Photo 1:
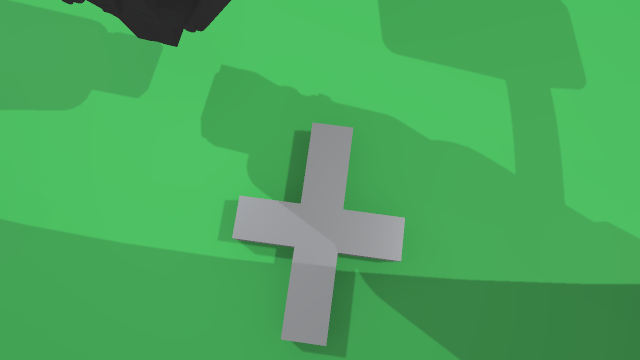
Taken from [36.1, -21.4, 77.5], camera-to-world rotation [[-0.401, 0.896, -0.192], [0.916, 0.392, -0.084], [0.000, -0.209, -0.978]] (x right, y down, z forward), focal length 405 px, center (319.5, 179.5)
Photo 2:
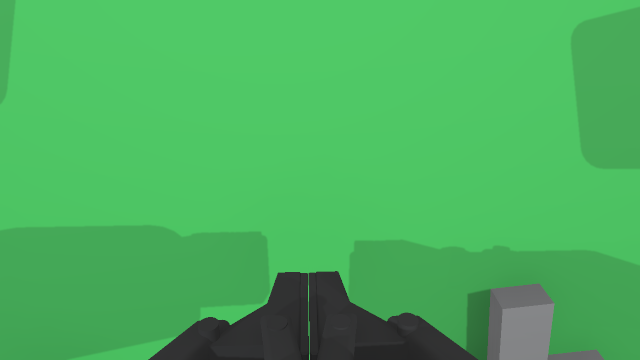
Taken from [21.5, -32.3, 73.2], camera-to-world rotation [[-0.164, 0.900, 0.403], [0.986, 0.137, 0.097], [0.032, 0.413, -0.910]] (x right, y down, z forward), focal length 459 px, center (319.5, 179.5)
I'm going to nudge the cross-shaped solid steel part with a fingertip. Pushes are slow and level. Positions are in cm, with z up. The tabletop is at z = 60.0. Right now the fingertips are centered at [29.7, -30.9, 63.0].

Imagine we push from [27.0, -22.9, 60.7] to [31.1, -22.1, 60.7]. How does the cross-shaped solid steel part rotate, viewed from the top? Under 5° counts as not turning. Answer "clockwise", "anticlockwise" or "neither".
neither
